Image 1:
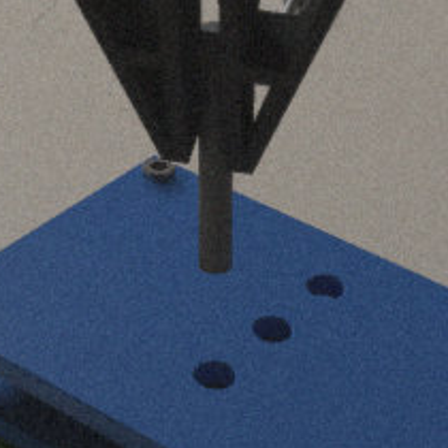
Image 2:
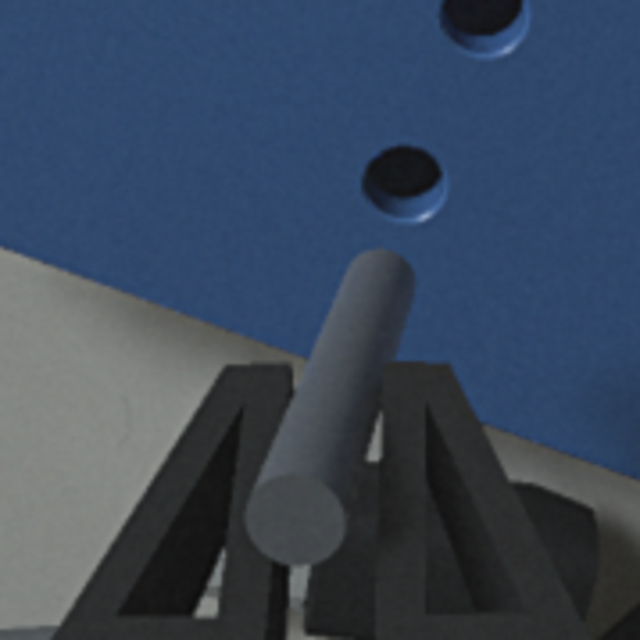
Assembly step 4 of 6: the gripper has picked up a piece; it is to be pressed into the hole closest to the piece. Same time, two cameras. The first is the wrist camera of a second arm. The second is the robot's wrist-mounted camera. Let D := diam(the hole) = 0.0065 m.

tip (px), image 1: (215, 266)
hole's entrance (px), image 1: (215, 374)
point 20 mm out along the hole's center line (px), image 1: (223, 270)
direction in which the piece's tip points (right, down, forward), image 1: [0.01, 0.84, 0.55]
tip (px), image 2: (380, 283)
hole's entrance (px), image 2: (404, 184)
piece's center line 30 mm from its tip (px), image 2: (313, 470)
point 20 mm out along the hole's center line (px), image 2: (402, 306)
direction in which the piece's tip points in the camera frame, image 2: [0.10, -0.29, 0.95]
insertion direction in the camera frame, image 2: [0.00, -0.44, 0.90]
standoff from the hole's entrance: 19.3 mm
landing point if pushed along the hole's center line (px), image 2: (386, 168)
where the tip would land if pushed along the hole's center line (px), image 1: (208, 367)

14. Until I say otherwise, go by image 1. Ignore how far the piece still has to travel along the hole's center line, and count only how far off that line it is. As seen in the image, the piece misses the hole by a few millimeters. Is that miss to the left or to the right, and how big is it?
To the left, 1.2 mm

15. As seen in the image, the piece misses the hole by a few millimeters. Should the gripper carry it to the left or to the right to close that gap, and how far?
To the right, 1.2 mm

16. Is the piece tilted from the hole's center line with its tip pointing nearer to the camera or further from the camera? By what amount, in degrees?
nearer, 10°

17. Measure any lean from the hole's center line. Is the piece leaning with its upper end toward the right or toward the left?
Its upper end is leaning toward the left.

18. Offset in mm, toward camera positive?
-1.7 mm

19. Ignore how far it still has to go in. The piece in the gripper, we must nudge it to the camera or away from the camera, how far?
To the camera, 1.7 mm.
